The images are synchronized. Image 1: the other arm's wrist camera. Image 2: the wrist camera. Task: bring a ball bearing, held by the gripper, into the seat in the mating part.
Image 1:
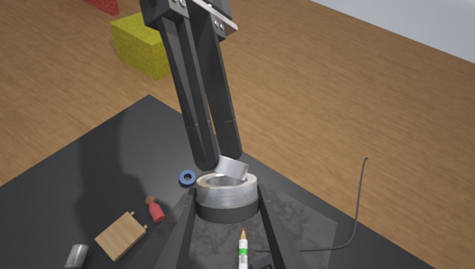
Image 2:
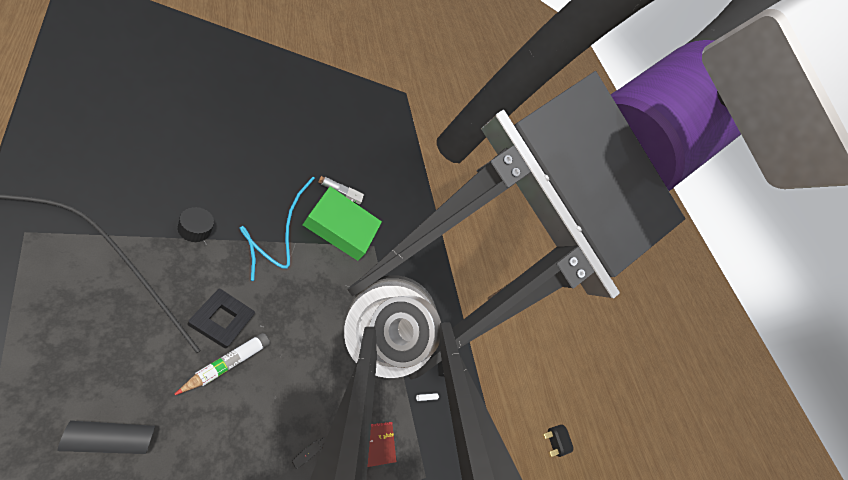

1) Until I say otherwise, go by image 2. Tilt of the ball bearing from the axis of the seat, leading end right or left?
right
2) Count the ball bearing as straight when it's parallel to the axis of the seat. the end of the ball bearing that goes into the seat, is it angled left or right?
right
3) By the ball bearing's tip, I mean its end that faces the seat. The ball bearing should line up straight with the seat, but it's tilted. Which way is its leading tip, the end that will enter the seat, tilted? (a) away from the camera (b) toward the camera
a
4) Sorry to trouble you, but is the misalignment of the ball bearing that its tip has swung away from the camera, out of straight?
Yes
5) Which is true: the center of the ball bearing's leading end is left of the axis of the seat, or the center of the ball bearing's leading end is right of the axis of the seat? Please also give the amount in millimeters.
8.8 mm right
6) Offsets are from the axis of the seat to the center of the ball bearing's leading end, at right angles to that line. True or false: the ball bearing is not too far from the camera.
True
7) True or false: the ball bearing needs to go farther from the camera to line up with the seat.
True
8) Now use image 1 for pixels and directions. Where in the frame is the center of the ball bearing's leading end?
(223, 174)
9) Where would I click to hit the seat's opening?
(226, 179)
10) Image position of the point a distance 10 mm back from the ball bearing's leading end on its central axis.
(227, 160)
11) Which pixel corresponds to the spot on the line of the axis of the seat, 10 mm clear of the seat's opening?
(226, 166)
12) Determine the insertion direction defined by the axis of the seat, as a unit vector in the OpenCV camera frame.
[0.04, 1.00, 0.08]
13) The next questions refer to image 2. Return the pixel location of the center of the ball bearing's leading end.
(409, 328)
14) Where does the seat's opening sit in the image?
(391, 332)
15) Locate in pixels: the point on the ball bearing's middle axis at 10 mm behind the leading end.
(402, 331)
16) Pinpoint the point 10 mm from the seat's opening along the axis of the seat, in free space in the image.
(390, 338)
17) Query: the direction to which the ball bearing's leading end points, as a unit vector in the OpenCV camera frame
[0.32, 0.10, 0.94]
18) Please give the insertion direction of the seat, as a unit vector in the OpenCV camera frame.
[-0.05, -0.07, 1.00]
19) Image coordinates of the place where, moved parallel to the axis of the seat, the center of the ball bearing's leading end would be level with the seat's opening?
(409, 325)
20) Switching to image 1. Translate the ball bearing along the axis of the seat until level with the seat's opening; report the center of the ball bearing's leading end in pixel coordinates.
(223, 182)
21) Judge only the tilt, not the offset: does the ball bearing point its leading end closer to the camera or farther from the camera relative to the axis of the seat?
closer
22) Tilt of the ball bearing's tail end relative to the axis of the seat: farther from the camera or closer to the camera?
farther
